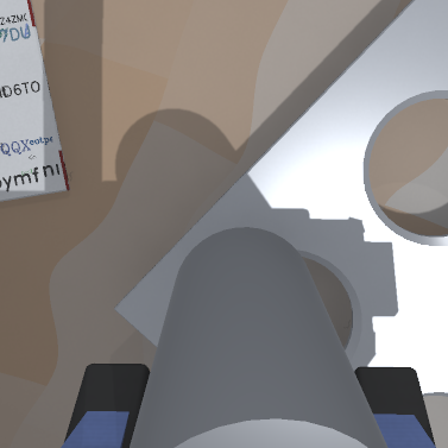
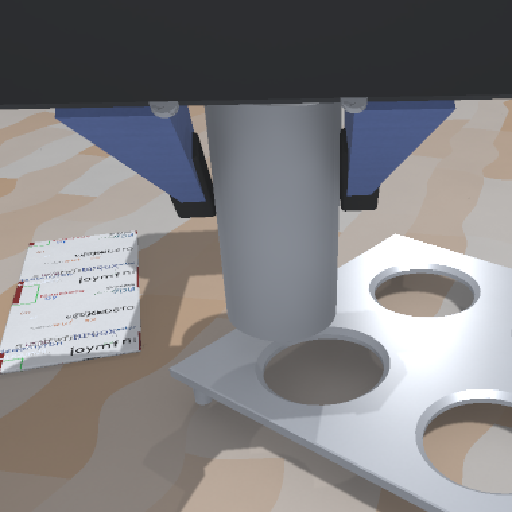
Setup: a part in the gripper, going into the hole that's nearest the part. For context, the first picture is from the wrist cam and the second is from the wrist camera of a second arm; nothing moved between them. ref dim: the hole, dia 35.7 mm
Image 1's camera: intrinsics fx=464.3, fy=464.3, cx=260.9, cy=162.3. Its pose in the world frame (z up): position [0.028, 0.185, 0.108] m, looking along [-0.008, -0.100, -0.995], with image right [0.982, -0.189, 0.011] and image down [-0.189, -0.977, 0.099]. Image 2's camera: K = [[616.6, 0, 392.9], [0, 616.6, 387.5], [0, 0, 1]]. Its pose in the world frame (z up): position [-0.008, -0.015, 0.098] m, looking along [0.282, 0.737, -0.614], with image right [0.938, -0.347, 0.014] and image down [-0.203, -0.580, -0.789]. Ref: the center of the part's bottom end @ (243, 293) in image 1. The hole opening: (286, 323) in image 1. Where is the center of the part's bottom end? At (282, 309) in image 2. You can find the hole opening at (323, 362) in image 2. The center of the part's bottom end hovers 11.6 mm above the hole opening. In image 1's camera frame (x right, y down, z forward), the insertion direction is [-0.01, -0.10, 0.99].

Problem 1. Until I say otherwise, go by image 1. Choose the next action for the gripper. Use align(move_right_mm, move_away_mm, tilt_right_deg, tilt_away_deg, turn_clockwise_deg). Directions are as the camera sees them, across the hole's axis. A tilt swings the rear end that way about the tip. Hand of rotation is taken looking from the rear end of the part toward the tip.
align(10.0, 13.2, -3, -3, 0)
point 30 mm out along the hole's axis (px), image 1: (295, 392)
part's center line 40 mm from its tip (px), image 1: (252, 411)
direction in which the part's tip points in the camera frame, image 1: [-0.07, -0.16, 0.99]
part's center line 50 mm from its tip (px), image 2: (275, 137)
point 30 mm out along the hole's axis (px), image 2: (317, 270)
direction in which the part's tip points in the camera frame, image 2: [-0.08, 0.76, 0.65]
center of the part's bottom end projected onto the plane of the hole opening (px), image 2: (286, 341)
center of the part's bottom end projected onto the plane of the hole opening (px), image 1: (245, 276)
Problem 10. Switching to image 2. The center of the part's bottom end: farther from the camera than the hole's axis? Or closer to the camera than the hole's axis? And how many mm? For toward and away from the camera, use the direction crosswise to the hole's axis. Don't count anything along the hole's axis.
farther, 12.6 mm
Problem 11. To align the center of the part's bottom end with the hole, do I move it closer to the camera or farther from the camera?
closer
